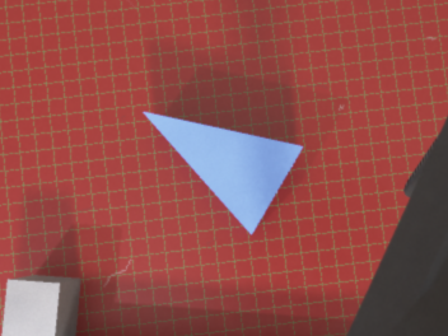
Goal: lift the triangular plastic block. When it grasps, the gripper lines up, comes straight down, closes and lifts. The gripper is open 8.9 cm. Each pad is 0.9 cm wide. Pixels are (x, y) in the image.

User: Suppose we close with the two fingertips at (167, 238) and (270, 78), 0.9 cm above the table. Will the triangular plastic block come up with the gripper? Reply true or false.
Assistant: true
